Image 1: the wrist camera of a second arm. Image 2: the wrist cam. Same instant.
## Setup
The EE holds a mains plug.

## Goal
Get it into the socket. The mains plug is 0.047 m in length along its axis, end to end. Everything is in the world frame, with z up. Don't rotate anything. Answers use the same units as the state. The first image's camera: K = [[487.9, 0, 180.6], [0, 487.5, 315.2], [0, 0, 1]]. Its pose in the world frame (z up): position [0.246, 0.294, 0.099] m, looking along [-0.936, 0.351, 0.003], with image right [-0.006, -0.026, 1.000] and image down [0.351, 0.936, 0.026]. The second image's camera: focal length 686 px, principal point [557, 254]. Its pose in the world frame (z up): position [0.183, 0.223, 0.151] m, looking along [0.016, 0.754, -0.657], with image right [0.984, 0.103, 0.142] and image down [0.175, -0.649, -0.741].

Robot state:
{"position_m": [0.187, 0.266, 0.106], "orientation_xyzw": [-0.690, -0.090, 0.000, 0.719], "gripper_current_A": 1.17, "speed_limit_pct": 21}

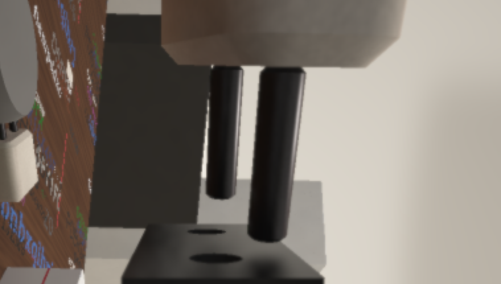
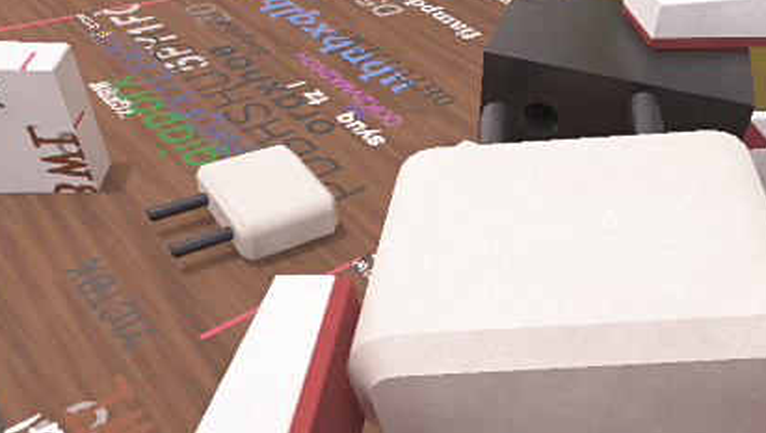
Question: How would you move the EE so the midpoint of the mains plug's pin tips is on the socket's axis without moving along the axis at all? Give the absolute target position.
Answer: [0.192, 0.266, 0.102]
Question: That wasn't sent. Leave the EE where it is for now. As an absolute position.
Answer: [0.187, 0.266, 0.106]
